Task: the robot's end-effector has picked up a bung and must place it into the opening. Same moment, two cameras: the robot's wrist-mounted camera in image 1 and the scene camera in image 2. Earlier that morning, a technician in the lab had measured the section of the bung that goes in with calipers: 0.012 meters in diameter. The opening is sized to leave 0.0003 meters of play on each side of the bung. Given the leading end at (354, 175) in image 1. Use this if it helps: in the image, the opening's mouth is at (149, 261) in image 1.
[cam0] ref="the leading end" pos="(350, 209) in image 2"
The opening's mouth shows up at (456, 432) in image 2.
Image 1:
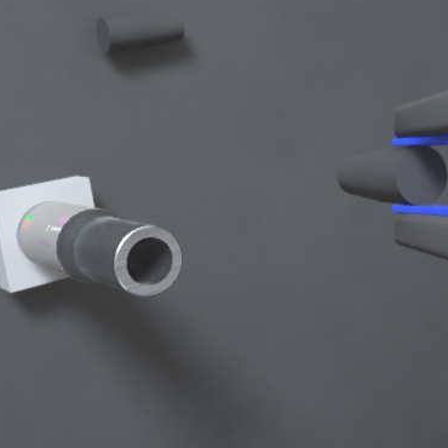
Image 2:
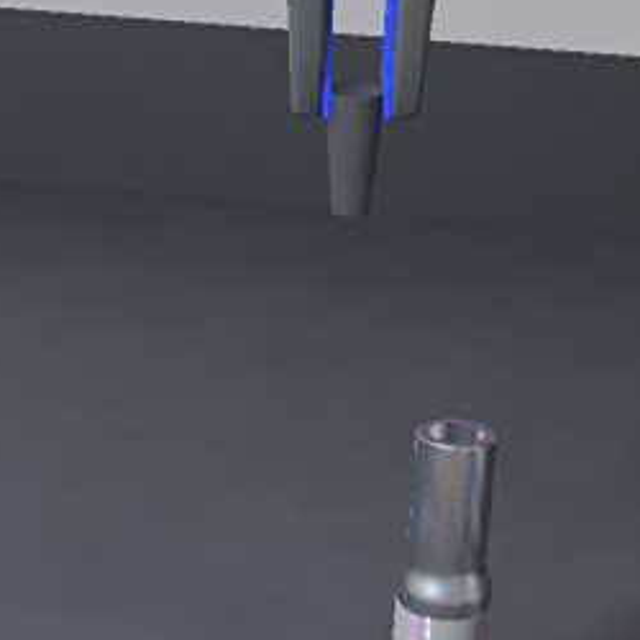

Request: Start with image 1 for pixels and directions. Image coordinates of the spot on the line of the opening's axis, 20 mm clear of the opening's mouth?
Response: (183, 271)
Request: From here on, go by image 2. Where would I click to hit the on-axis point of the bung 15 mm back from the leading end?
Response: (353, 150)
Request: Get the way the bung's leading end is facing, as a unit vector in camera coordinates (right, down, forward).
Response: [-0.06, 0.91, 0.40]
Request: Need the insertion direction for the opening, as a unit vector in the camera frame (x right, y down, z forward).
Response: [-0.07, 0.97, 0.25]
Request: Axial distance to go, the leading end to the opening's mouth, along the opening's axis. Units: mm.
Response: 43.7 mm
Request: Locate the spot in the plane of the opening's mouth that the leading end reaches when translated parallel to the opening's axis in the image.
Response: (340, 382)
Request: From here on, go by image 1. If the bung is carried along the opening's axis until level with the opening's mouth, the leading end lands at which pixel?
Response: (260, 170)
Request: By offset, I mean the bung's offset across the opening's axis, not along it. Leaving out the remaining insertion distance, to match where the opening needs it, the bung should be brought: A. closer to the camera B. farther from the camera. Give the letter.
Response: A
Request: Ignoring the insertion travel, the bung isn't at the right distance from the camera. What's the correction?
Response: Bring it closer to the camera.
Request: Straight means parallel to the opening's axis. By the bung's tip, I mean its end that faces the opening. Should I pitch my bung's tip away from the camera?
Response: No.
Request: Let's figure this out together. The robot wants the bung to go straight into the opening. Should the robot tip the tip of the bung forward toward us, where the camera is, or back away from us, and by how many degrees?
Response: Forward toward us, 9 degrees.
